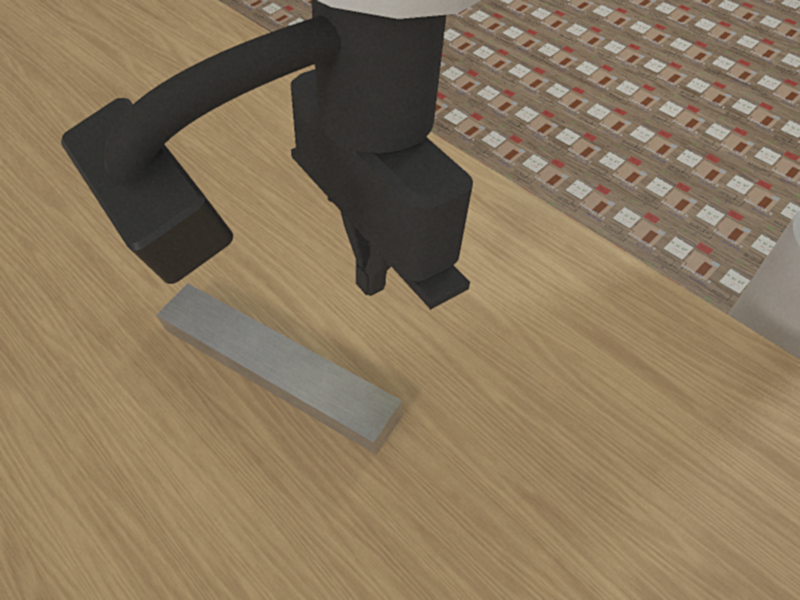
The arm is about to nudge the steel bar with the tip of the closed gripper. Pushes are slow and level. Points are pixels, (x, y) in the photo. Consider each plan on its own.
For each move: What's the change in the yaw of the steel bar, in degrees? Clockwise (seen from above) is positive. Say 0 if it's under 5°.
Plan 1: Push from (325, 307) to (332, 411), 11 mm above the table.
17
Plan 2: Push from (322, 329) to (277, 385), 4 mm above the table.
20
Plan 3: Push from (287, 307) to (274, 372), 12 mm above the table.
0
